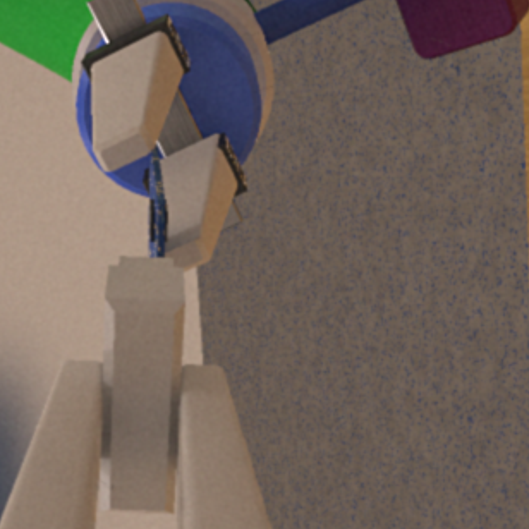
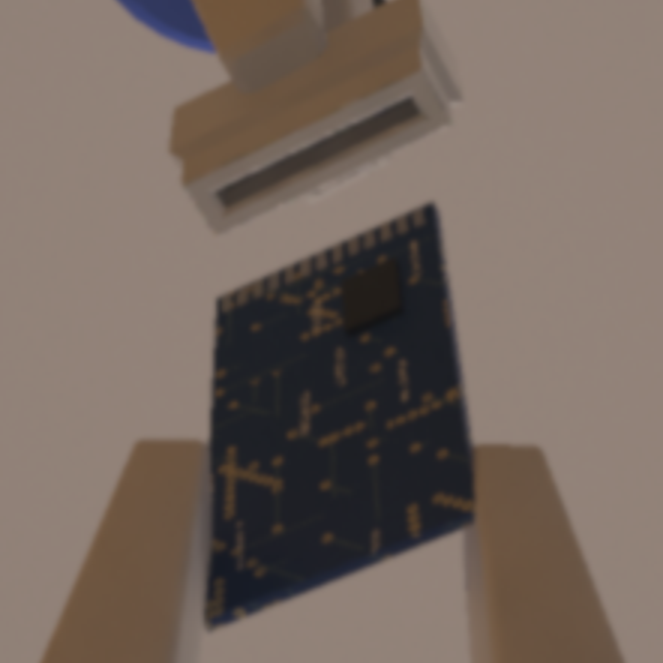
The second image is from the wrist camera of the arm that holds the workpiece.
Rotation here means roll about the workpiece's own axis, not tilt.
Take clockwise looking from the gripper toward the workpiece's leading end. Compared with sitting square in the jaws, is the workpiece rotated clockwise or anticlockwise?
anticlockwise
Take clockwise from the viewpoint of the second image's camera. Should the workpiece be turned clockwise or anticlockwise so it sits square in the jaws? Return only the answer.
clockwise
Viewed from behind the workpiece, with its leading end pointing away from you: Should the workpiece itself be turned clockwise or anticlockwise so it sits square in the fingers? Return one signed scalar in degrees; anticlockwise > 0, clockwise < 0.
-27.6
